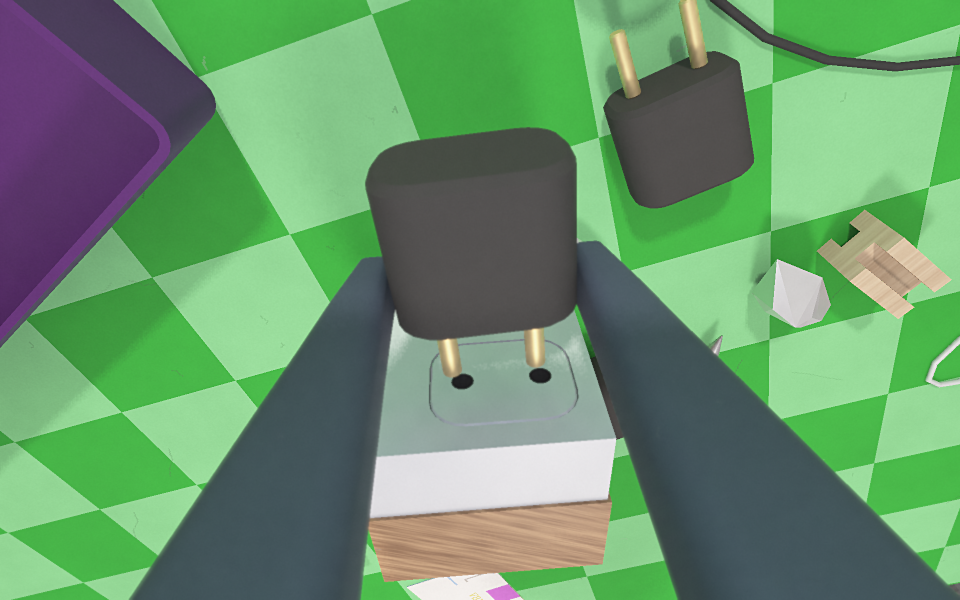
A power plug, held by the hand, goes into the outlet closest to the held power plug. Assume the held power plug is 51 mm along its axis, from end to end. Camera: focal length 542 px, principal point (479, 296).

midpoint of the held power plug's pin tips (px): (494, 367)
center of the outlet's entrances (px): (501, 378)
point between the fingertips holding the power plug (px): (482, 271)
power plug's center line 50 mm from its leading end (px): (468, 157)
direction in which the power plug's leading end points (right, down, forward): [0.10, 0.81, 0.58]
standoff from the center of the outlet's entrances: 8.3 mm
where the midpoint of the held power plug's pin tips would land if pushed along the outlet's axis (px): (495, 393)
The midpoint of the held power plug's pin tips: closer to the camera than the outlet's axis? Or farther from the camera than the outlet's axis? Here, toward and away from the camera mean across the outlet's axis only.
closer
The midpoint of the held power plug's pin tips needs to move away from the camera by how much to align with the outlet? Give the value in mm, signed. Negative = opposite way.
4.8
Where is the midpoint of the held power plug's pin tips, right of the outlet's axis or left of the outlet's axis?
left
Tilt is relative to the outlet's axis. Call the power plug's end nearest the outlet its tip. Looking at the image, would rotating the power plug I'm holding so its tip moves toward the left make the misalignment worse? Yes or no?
No
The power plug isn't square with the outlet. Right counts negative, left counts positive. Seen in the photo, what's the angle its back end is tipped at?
3°
